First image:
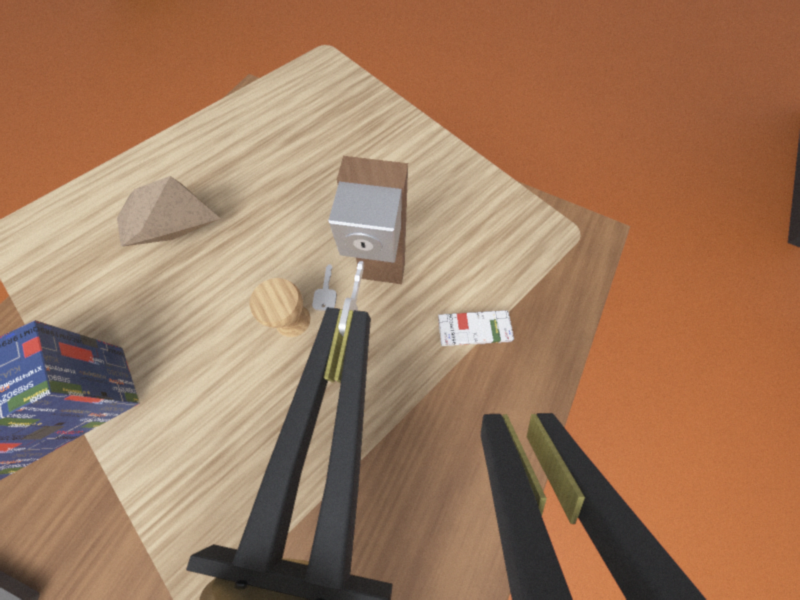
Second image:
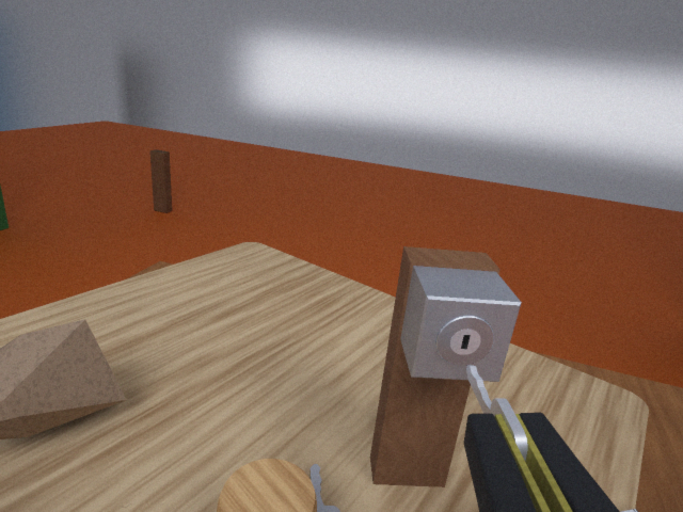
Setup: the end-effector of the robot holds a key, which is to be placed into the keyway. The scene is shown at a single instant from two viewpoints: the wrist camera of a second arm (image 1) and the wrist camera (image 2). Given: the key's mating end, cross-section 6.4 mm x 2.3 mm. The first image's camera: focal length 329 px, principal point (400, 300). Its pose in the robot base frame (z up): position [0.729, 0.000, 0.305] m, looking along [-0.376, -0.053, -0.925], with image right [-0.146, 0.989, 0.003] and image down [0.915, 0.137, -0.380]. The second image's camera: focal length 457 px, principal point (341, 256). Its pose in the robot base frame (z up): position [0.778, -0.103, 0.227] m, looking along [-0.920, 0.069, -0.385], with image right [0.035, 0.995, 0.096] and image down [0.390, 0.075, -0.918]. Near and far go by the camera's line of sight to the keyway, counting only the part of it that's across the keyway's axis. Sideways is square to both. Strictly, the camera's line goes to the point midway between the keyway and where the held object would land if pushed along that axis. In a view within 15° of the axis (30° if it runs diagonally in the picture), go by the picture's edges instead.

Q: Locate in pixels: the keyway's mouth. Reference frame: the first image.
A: (363, 244)
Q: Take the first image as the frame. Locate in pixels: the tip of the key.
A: (361, 262)
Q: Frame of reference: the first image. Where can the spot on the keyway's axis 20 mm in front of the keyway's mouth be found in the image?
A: (356, 273)
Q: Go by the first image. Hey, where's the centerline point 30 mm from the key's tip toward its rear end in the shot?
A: (351, 306)
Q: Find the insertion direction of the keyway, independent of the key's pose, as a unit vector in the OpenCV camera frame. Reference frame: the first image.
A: [0.15, -0.91, 0.38]
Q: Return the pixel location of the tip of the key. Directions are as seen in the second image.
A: (469, 367)
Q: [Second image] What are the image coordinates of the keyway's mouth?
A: (465, 341)
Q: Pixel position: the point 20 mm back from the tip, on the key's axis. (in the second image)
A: (486, 402)
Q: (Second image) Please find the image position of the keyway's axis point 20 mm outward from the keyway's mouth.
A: (481, 373)
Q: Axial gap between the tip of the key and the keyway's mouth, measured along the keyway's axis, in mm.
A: 9.1 mm
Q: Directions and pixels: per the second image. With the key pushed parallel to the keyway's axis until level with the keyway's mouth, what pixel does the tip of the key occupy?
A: (463, 353)
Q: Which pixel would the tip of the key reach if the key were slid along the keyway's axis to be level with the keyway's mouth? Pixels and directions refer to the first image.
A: (364, 249)
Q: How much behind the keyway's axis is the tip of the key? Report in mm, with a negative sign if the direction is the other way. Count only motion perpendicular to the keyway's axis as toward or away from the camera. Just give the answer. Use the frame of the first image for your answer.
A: +5.4
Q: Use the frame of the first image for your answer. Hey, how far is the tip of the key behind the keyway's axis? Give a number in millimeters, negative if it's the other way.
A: +5.4
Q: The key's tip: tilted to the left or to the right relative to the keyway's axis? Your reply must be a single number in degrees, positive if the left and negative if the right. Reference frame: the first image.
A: 0.0
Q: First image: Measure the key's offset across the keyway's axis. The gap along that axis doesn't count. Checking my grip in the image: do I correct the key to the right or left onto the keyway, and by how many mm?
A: Left, 1.3 mm
